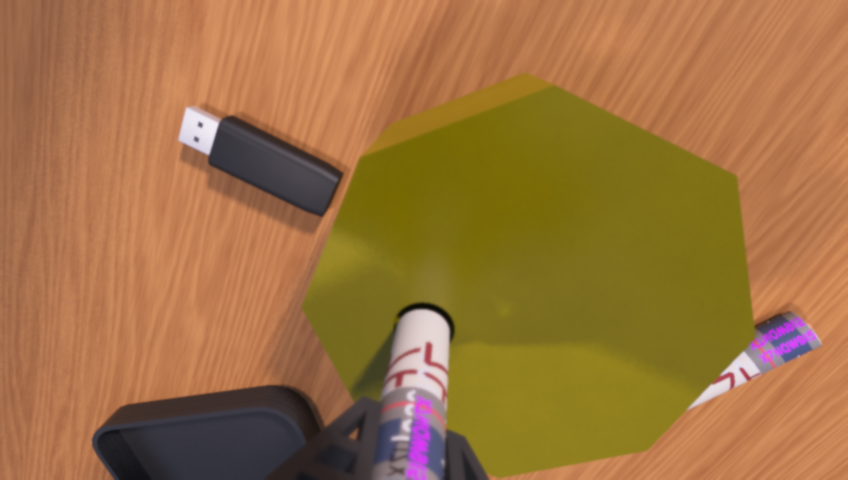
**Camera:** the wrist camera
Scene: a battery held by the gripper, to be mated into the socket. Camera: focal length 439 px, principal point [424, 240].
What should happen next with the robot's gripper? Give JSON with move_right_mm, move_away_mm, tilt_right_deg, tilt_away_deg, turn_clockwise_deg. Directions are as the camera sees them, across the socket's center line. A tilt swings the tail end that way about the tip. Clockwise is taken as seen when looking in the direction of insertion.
{"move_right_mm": 0.2, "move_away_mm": -0.7, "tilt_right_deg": 0, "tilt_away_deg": 0, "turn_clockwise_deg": 0}
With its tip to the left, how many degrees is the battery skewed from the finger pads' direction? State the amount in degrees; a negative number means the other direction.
0
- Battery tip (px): [422, 331]
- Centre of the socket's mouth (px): [423, 328]
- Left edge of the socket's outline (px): [393, 324]
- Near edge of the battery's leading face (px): [425, 309]
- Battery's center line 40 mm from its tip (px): [406, 457]
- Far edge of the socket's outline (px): [420, 353]
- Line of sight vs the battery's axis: 36°
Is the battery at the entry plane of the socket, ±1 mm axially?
Yes
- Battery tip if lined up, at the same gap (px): [423, 329]
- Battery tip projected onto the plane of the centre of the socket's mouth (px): [422, 331]
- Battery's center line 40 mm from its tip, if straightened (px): [405, 457]
